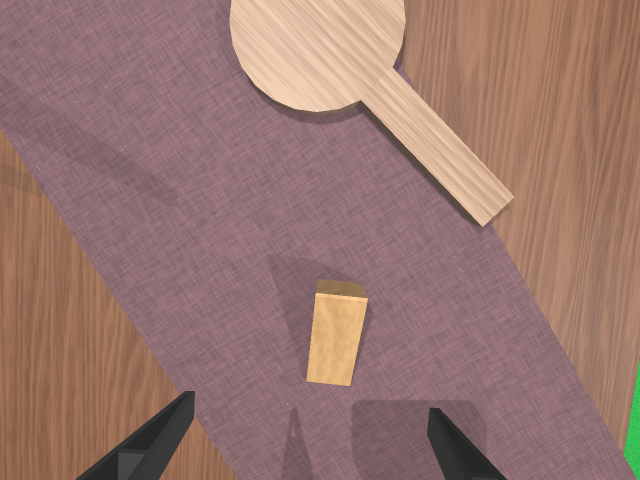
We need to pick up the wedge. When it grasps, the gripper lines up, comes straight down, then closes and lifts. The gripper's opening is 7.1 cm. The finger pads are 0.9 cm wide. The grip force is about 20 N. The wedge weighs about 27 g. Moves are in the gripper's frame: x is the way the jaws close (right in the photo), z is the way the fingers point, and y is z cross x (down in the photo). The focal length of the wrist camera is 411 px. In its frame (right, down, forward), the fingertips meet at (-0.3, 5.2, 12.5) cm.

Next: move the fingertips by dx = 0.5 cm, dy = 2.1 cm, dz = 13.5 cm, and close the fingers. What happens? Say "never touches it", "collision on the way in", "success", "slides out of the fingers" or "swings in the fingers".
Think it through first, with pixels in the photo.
Open fingertips: (268, 329) and (380, 336)
Their height above the table: 1.3 cm
Way in: clear.
The fingers overlap it by 1.3 cm from their tips.
Width at the pads: 2.9 cm
Once gripped, the pads press on it head-on.
Weight: about 27 g
Center of mass: (335, 323), 0.7 cm horizontally from the middle of where it's gripped
The pads can hold that.
Answer: success

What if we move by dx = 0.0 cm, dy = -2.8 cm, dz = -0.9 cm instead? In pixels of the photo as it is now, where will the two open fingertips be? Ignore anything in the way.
(187, 324) and (445, 342)

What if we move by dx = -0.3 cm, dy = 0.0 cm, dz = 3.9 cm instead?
(218, 354) and (396, 366)

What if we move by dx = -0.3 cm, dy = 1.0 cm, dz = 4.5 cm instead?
(221, 370) and (392, 382)

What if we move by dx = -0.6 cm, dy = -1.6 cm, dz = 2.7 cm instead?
(201, 324) and (396, 337)

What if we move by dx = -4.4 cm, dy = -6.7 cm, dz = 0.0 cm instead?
(47, 172) and (295, 188)

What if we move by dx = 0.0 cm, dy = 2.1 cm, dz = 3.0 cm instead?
(217, 416) and (403, 429)

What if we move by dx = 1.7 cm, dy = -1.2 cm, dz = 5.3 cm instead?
(273, 318) and (439, 329)
